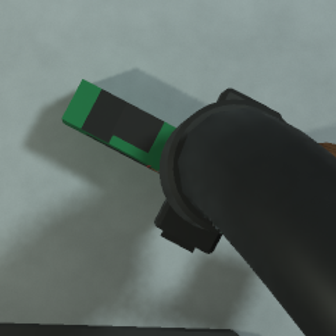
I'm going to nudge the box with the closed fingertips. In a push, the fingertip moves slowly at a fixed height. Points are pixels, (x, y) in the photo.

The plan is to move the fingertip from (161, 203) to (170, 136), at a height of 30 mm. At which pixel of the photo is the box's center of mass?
(125, 129)

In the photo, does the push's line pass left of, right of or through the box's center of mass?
Right of it

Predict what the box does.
It slides, and turns counterclockwise by about 40° (seen from above).
